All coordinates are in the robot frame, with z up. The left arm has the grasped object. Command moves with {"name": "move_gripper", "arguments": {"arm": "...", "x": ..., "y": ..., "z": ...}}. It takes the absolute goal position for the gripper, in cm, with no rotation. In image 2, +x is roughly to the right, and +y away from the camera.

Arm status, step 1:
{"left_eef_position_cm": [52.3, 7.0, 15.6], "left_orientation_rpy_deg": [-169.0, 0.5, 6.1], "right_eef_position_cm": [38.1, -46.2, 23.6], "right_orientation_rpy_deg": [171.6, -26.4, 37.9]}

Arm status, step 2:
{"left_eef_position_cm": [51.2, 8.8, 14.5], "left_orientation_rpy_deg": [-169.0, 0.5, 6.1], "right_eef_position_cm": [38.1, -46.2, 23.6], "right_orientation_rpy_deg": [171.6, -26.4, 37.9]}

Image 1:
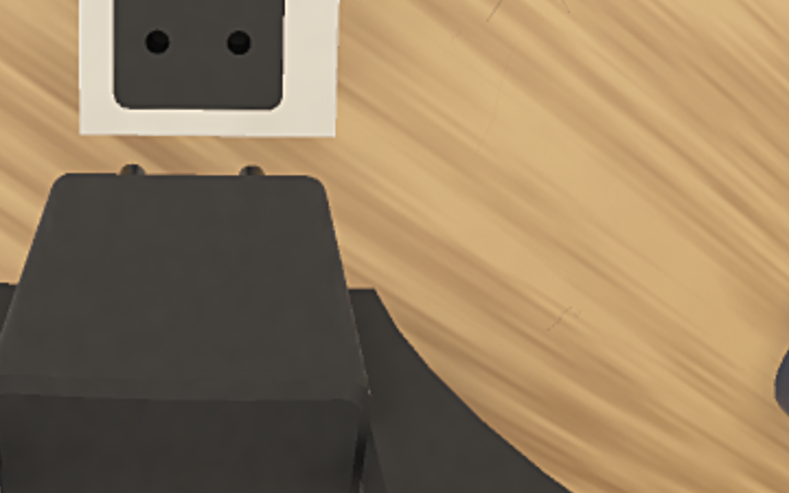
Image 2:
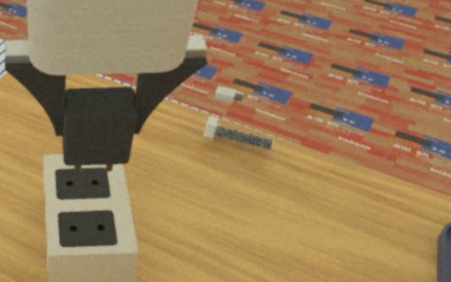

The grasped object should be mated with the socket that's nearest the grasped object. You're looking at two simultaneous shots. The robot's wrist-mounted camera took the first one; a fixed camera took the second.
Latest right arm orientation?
[171.6, -26.4, 37.9]
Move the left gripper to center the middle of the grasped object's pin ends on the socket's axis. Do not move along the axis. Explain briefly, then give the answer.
Now at [51.2, 8.8, 14.5]
Move by [-0.2, 1.2, 0.0]
x: 51.2 - 0.2 = 51.0
y: 8.8 + 1.2 = 10.0
z: 14.5 + 0.0 = 14.5
=> {"name": "move_gripper", "arguments": {"arm": "left", "x": 51.0, "y": 10.0, "z": 14.5}}
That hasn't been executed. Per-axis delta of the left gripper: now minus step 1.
[-1.1, 1.8, -1.1]
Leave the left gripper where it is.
{"name": "move_gripper", "arguments": {"arm": "left", "x": 51.2, "y": 8.8, "z": 14.5}}
